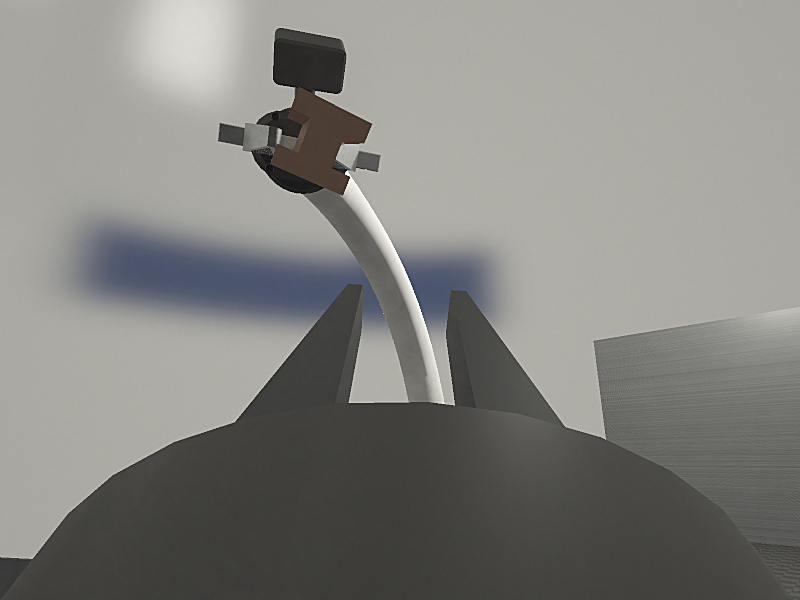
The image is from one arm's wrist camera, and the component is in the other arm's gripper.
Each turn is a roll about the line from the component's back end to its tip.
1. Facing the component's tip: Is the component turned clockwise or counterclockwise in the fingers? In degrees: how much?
14 degrees clockwise
